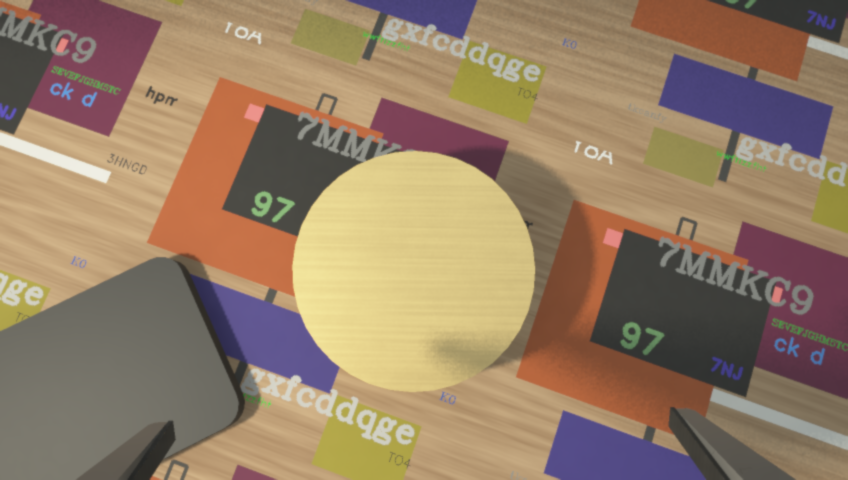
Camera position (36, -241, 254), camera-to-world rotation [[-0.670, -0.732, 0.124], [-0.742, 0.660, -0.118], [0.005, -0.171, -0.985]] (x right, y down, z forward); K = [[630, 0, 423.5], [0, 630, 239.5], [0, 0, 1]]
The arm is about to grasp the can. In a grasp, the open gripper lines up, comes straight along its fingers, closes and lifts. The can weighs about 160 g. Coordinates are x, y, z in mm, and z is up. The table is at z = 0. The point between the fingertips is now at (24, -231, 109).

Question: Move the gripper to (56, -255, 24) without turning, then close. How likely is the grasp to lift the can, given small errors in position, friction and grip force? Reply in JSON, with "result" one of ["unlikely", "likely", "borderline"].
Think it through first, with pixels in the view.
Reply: Open fingertips: (262, 285) and (563, 278)
Their height above the table: 24 mm
Way in: clear.
The fingers overlap it by 13 mm from their tips.
Width at the pads: 84 mm
Once gripped, the pads press on it about 5° from head-on.
Weight: about 160 g
Center of mass: (414, 273)
The pads can hold that.
Answer: {"result": "likely"}

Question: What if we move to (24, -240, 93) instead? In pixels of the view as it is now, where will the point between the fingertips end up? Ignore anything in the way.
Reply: (448, 391)

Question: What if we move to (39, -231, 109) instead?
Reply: (377, 371)
